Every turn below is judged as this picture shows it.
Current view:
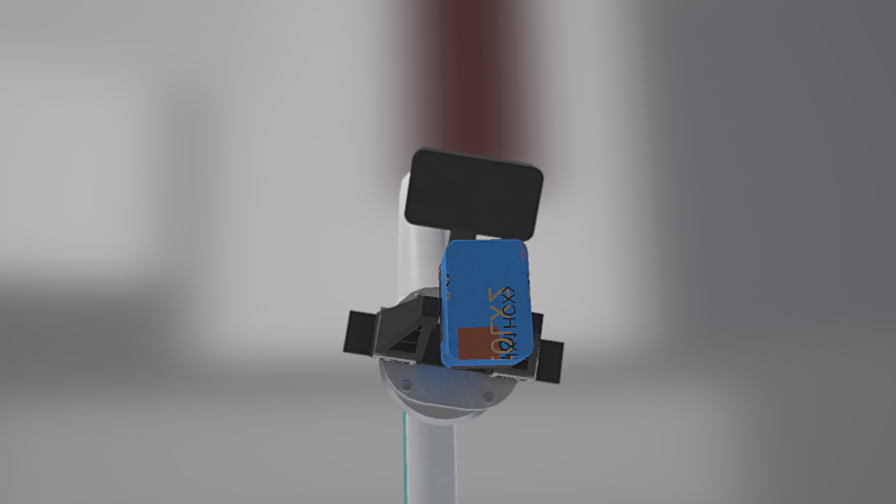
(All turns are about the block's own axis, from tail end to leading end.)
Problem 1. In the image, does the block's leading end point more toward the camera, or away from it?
toward
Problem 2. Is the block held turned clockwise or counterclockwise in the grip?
counterclockwise
